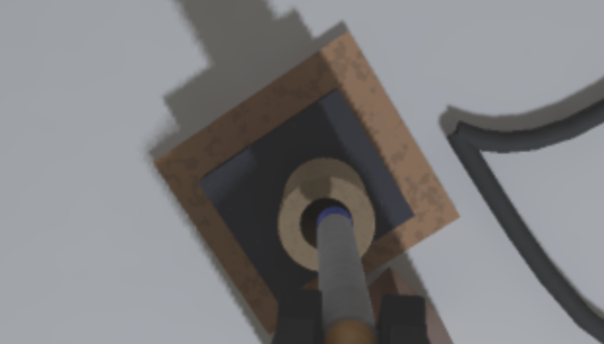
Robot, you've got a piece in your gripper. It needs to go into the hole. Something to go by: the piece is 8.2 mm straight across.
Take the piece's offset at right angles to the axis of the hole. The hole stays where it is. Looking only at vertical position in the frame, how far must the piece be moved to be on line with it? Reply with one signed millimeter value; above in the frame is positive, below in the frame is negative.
-1.4 mm
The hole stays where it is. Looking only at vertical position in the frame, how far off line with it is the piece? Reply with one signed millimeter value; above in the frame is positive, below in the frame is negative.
+1.4 mm
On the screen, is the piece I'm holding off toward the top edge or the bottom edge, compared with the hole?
top
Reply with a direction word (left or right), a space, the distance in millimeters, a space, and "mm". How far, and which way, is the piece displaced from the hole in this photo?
right 1.8 mm
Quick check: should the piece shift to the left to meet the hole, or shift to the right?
It should shift to the left.
